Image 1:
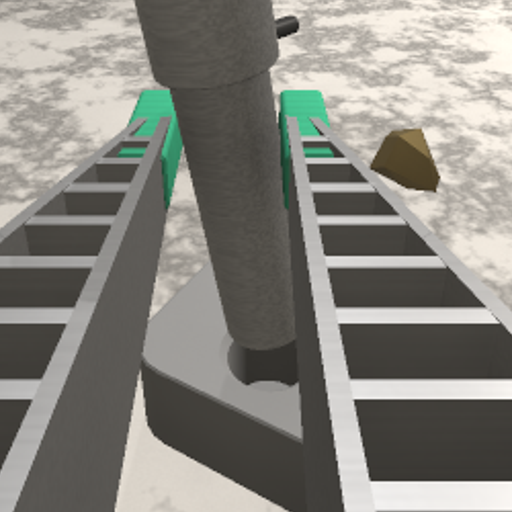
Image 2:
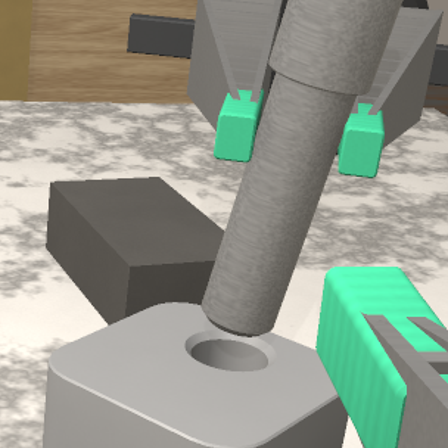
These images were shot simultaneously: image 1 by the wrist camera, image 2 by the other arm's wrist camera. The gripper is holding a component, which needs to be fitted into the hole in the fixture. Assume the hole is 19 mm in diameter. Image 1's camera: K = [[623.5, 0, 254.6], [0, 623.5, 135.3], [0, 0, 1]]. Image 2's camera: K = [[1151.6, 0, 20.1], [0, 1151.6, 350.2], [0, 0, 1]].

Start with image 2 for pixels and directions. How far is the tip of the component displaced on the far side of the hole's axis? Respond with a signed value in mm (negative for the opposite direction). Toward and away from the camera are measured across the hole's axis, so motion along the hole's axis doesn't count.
0
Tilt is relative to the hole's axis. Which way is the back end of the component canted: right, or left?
It's canted right.
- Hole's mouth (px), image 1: (269, 351)
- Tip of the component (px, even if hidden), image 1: (268, 325)
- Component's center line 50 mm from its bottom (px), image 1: (228, 123)
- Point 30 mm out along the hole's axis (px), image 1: (270, 243)
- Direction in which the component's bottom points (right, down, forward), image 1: [0.16, 0.88, 0.45]
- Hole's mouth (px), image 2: (230, 350)
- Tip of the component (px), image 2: (235, 322)
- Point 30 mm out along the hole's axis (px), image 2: (247, 236)
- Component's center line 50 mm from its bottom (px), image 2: (301, 127)
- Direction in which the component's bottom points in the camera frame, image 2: [-0.20, 0.85, 0.48]
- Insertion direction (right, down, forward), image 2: [-0.05, 0.89, 0.45]
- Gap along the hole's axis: 8 mm
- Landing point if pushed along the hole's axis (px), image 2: (230, 350)
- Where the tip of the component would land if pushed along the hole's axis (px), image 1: (268, 350)
